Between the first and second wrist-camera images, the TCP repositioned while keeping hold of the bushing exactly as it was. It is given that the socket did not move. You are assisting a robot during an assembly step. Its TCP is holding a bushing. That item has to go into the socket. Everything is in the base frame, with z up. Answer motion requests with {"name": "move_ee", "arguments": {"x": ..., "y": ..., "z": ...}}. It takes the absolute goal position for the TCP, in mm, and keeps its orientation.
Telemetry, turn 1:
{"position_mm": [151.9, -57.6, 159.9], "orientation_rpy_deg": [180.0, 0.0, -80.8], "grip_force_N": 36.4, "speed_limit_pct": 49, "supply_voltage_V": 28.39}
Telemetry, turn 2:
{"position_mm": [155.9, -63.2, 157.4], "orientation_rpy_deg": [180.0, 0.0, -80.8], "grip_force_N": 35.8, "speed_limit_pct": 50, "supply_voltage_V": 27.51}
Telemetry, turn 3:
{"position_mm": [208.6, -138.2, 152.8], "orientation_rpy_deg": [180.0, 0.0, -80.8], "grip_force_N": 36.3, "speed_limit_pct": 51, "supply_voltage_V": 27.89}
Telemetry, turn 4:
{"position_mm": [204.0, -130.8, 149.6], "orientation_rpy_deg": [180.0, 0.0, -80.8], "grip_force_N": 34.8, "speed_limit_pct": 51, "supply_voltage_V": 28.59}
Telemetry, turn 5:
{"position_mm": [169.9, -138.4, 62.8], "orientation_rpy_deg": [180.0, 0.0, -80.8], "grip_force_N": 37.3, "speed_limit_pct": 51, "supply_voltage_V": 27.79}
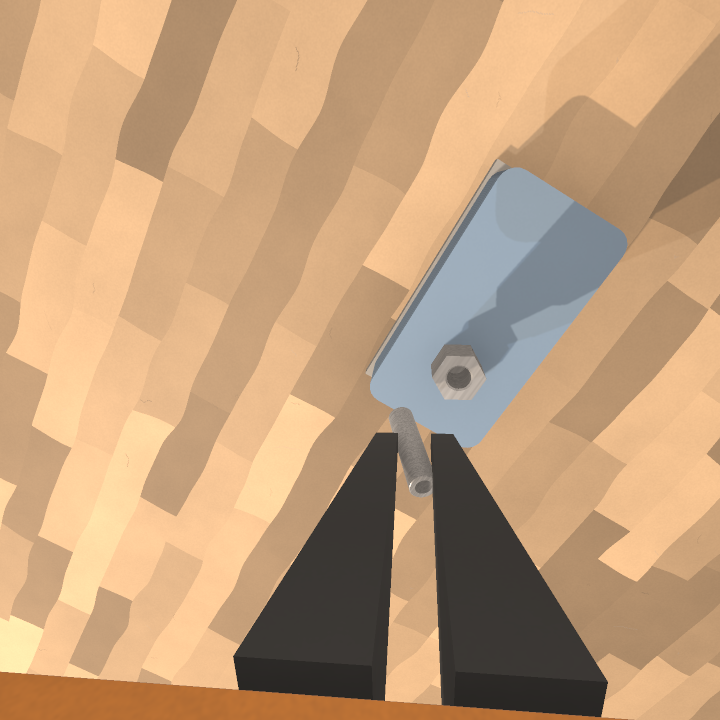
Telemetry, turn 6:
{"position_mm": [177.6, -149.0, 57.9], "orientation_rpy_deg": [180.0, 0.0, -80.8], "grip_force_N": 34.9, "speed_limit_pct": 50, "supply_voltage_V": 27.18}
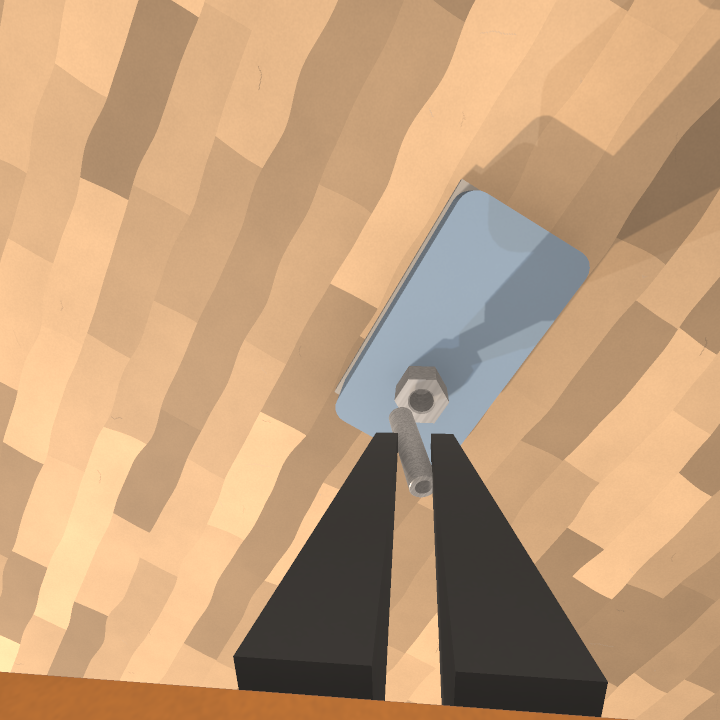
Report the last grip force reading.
34.9 N

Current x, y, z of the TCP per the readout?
[177.6, -149.0, 57.9]

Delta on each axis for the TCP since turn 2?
[21.7, -85.8, -99.5]
